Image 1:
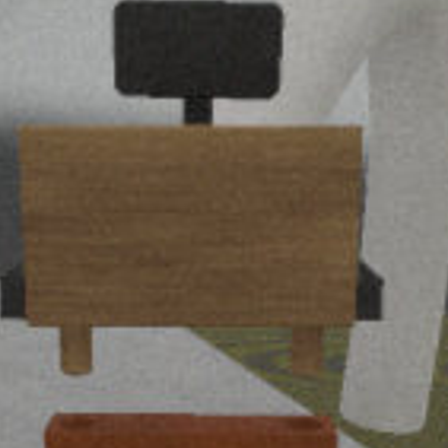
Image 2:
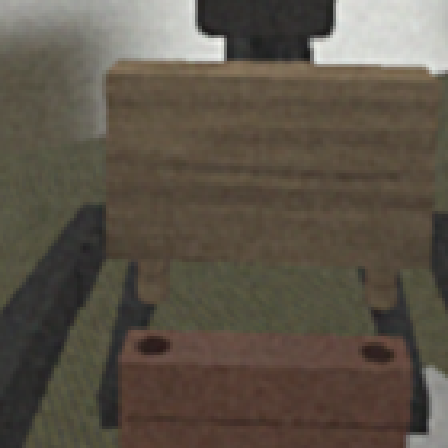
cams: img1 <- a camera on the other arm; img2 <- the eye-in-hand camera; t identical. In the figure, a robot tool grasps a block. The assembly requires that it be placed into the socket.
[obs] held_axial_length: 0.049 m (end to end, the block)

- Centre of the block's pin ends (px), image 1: (190, 372)
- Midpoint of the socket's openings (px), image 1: (190, 423)
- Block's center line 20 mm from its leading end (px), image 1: (190, 275)
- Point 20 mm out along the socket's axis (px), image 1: (190, 328)
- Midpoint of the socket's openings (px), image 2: (265, 348)
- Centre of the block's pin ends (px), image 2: (266, 300)
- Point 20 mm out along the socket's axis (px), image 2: (267, 258)
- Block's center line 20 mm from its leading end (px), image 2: (268, 207)
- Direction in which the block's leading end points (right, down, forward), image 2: [-0.02, 0.99, 0.16]
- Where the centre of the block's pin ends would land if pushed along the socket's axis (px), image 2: (265, 348)
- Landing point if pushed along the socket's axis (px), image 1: (190, 423)
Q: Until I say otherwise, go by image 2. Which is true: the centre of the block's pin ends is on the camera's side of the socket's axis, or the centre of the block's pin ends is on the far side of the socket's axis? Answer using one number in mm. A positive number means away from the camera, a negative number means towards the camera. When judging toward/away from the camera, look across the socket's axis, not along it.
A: 0.0
